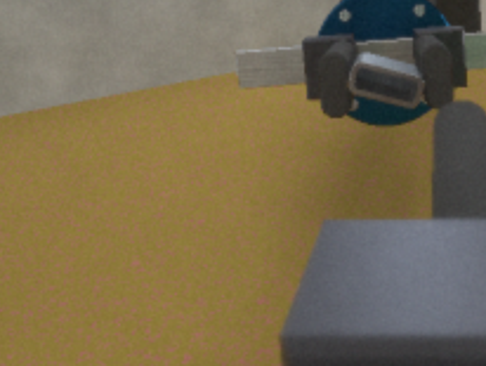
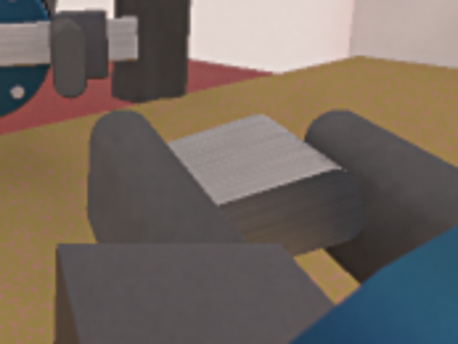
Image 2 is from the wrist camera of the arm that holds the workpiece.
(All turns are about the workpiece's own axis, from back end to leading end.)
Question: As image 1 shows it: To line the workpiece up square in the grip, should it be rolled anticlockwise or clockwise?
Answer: anticlockwise

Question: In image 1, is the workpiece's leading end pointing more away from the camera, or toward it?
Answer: toward

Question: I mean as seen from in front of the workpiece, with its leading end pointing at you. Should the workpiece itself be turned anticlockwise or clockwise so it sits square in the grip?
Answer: anticlockwise

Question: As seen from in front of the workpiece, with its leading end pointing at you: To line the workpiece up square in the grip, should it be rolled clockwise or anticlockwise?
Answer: anticlockwise
